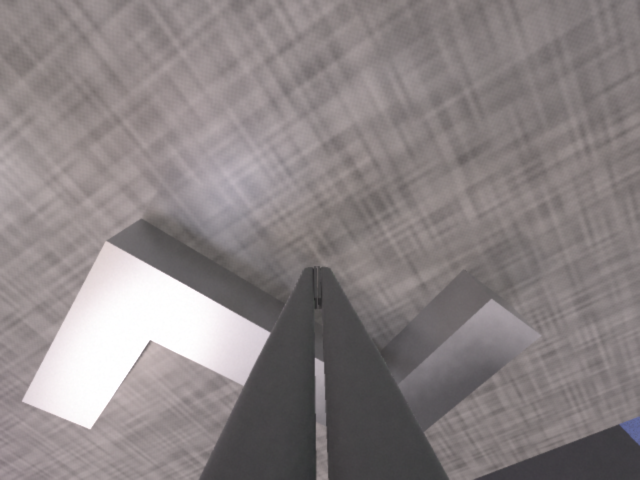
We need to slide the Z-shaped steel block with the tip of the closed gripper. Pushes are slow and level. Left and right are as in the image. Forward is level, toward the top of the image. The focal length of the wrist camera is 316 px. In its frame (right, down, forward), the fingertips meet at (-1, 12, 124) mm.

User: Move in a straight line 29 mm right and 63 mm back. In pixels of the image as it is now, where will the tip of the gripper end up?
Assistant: (378, 389)

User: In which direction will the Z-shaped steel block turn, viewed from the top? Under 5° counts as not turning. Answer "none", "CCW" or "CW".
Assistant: CW
